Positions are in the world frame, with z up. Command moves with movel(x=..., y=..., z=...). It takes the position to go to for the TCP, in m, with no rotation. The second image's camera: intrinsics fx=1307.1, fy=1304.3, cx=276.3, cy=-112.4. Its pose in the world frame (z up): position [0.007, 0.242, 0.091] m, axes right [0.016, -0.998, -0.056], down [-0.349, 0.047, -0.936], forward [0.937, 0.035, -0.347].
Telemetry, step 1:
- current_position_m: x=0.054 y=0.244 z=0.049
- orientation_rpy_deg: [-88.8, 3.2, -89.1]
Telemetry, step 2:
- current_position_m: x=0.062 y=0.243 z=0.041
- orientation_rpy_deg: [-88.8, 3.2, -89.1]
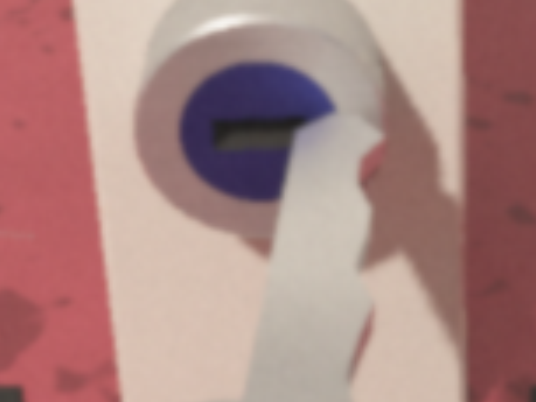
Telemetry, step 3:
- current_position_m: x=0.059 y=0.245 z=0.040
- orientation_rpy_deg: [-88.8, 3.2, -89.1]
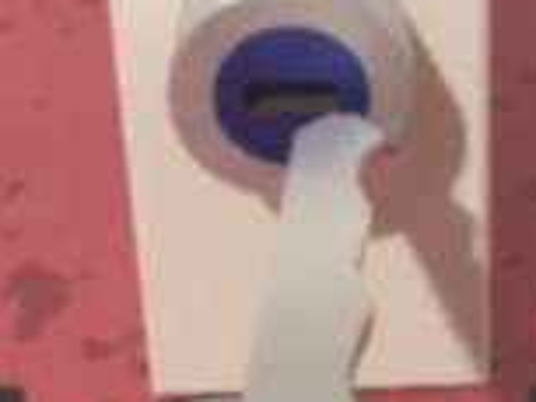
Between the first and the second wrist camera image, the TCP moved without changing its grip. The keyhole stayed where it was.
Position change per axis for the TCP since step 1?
x=0.005 y=0.001 z=-0.009
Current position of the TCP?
x=0.059 y=0.245 z=0.040
